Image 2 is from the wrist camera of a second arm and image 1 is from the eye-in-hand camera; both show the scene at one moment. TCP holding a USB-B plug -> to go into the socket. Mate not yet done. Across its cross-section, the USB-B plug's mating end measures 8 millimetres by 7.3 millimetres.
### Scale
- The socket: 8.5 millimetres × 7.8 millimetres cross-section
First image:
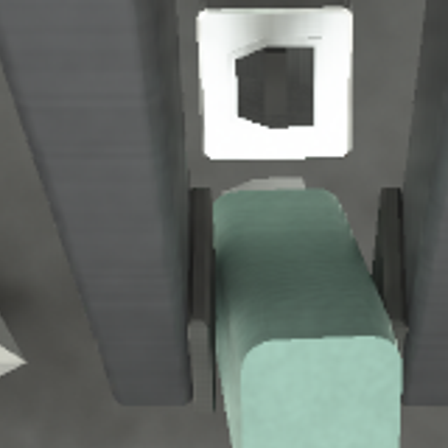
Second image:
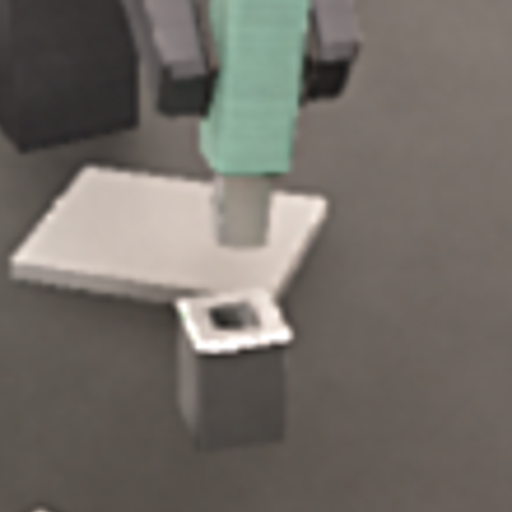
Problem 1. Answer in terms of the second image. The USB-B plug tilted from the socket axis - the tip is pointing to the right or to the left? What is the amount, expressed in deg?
4° left
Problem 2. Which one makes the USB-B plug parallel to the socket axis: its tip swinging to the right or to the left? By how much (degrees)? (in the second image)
4° right
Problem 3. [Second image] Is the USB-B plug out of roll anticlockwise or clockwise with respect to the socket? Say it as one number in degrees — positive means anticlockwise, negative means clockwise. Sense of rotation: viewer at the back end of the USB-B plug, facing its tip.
-1
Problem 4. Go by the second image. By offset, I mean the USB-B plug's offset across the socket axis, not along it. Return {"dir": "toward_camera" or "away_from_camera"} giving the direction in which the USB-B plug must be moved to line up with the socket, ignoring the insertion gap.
{"dir": "away_from_camera"}
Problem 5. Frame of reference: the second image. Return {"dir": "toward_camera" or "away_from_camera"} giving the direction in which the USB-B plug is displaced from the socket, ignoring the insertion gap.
{"dir": "toward_camera"}
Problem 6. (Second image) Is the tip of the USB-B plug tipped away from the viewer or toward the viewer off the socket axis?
Toward
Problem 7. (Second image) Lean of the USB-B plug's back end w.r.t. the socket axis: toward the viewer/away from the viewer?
Away
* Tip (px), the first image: [262, 219]
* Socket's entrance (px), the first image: [275, 87]
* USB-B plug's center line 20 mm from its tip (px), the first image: [284, 299]
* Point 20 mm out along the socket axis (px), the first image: [276, 170]
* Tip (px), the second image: [236, 239]
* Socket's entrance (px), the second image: [233, 316]
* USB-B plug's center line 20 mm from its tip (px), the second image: [249, 107]
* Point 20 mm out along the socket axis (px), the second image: [236, 203]
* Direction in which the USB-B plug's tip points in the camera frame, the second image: [-0.03, 0.82, 0.57]
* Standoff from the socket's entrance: 17.3 mm
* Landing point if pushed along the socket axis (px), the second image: [234, 337]
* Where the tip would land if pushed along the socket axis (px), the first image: [262, 145]
